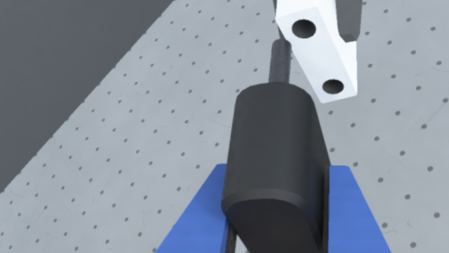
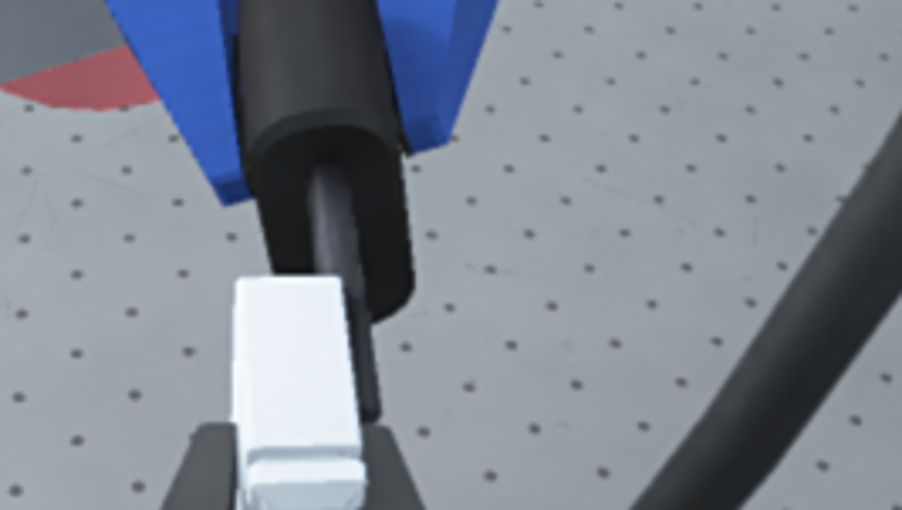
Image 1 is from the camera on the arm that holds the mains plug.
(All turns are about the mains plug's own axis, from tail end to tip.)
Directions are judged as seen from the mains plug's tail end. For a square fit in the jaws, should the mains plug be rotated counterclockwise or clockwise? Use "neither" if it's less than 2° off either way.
clockwise
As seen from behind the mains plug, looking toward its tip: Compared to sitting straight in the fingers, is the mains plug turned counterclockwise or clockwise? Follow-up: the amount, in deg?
10° counterclockwise
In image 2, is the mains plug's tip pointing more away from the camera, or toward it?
toward
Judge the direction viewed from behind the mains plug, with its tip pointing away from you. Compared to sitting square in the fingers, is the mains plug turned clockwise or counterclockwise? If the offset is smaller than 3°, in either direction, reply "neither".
counterclockwise
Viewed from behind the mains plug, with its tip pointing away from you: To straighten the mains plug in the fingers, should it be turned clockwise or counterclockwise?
clockwise
